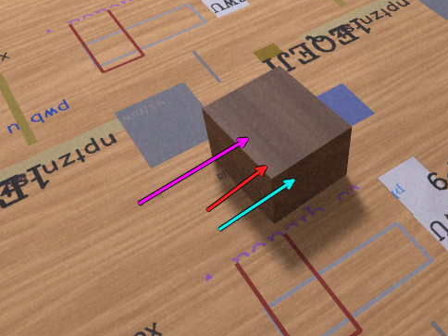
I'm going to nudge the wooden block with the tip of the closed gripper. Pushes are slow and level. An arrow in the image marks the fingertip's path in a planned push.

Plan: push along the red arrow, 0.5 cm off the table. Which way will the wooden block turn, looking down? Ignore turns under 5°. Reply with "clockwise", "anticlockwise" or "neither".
neither
